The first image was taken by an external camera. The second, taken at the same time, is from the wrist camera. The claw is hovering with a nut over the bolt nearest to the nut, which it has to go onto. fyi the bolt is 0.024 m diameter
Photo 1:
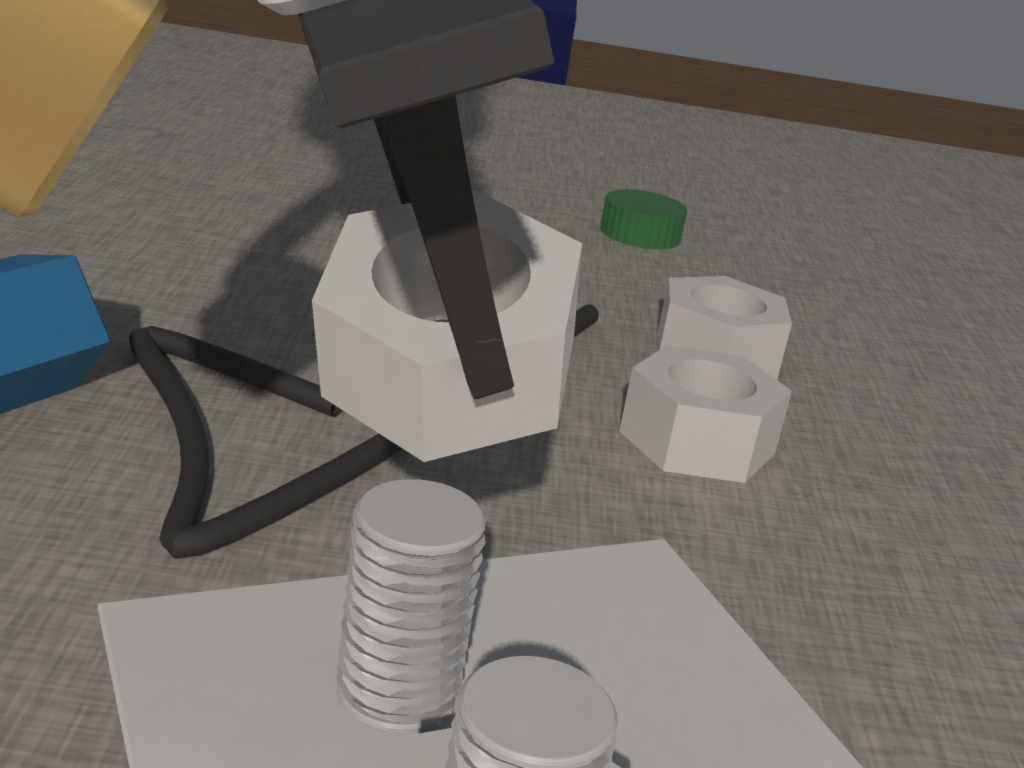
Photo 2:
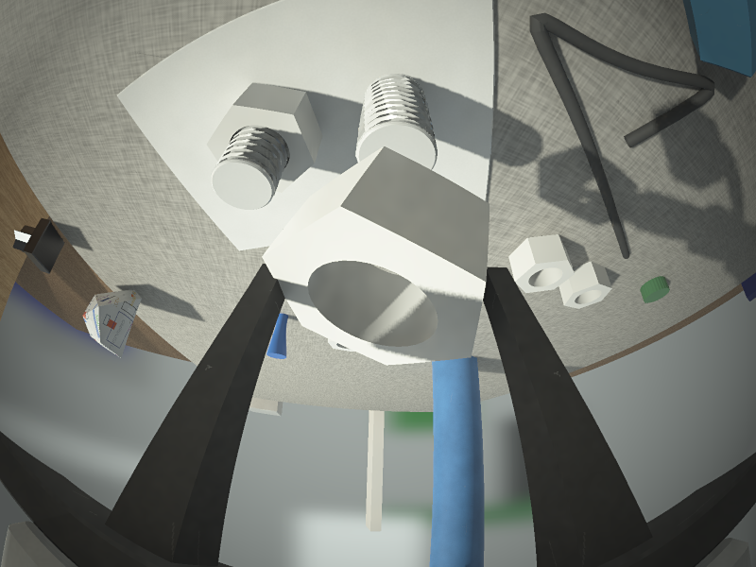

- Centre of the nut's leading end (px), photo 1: (451, 367)
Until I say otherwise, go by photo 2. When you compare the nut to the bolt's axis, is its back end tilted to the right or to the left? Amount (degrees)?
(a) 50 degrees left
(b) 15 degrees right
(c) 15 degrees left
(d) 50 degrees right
c
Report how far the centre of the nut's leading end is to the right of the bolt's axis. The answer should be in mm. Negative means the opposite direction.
0
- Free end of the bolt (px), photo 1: (421, 511)
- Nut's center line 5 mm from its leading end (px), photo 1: (451, 344)
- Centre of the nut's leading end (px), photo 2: (398, 238)
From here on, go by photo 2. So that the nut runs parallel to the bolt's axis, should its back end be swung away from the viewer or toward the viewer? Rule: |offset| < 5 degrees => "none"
Away
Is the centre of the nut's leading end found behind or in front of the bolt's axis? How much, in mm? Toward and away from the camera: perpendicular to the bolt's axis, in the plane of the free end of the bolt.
2 mm behind
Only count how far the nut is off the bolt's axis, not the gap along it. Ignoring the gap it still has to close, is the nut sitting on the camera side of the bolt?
No
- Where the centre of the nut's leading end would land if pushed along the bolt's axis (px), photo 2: (396, 162)
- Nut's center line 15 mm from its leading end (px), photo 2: (378, 288)
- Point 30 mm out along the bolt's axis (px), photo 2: (399, 239)
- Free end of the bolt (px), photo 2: (397, 157)
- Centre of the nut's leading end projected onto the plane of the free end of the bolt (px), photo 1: (431, 511)
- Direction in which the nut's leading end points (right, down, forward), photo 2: [0.30, -0.73, 0.61]
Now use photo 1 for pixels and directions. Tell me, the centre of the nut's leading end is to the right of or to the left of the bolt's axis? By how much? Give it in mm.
2 mm right
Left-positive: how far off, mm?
-2 mm
